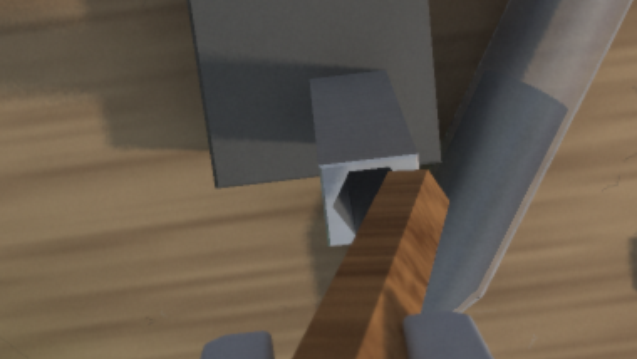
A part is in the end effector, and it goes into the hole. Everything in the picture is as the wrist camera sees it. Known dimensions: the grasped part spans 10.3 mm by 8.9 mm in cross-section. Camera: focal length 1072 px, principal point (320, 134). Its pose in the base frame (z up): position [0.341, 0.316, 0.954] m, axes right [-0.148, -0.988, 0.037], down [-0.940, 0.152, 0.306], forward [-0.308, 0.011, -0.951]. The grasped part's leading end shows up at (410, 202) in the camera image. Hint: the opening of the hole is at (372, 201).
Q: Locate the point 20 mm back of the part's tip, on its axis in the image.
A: (392, 249)
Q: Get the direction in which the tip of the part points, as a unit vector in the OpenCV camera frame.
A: [0.19, -0.21, 0.96]
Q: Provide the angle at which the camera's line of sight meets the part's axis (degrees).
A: 17
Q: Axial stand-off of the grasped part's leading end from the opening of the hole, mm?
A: 10.3 mm
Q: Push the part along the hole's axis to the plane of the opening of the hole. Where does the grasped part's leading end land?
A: (402, 175)
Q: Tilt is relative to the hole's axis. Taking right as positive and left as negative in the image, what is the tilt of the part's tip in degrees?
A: 11°
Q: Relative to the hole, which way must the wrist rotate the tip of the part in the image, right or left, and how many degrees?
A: Left, 11 degrees
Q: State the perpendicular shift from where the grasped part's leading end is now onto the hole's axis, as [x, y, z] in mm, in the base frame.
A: [-3.3, 4.7, 0.0]
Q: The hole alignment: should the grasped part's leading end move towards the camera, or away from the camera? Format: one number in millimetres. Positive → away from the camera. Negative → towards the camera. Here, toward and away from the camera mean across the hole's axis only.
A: 2.7
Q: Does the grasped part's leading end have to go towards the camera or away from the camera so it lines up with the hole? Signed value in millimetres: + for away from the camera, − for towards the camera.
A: 2.7
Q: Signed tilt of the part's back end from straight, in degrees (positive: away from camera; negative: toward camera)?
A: -9°
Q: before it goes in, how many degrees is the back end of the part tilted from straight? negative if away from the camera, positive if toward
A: +9°
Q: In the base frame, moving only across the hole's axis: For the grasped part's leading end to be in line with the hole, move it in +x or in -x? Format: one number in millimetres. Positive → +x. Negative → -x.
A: -3.3
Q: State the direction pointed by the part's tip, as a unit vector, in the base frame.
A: [-0.13, -0.21, -0.97]
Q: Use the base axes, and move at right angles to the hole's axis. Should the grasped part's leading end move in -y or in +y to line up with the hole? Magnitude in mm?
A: 4.7 mm +y
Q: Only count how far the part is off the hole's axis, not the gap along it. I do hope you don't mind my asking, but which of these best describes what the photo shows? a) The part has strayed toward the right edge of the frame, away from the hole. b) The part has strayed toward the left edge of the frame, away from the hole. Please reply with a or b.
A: a
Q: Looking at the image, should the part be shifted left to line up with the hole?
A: Yes
